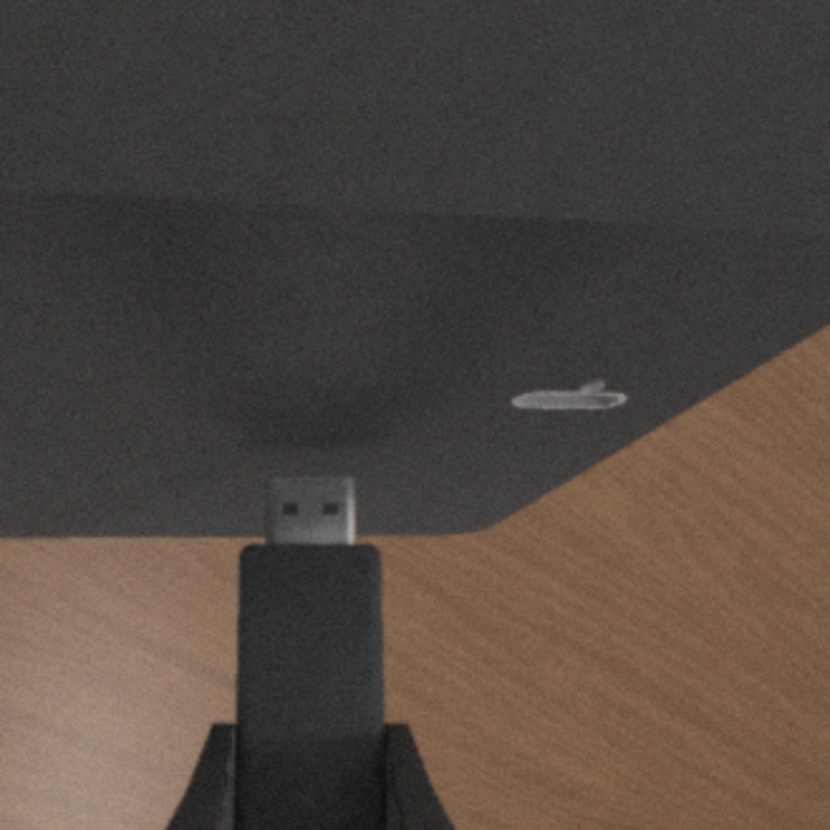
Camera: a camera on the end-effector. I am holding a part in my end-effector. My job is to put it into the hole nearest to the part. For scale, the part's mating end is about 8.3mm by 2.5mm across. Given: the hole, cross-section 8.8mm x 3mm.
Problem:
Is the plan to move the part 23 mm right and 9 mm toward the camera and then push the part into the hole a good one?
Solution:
No. Swing the part's back end 2 degrees right, pivoting on its tip. Roll it 11 degrees clockwise, as seen from its back end. Then make that move, and guide it straight in.
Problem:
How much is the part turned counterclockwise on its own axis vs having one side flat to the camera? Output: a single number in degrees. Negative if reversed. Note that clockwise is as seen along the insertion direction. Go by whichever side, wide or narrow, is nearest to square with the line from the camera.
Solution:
0
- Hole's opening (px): (569, 400)
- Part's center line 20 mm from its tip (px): (310, 698)
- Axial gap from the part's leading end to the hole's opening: 3 mm
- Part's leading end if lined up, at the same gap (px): (573, 431)
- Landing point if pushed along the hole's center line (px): (308, 447)
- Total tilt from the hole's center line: 3 degrees
